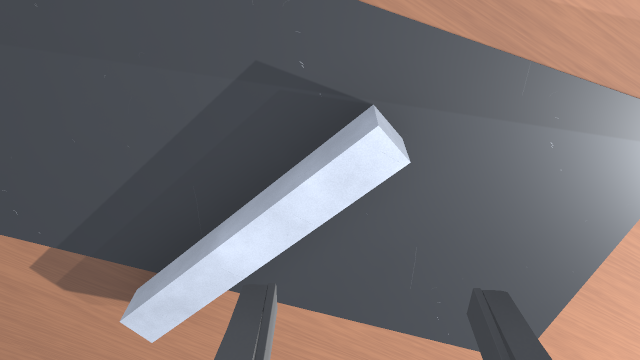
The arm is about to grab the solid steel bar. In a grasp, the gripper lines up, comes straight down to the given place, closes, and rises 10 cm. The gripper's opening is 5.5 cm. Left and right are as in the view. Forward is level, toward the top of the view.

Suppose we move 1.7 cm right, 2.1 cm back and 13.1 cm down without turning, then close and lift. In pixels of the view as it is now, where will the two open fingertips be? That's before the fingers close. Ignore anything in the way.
(334, 156) and (430, 158)

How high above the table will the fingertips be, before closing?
2.1 cm

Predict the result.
A finger hits the solid steel bar on the way in.

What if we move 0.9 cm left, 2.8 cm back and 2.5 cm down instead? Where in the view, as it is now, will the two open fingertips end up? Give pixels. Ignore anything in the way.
(264, 300) and (413, 304)
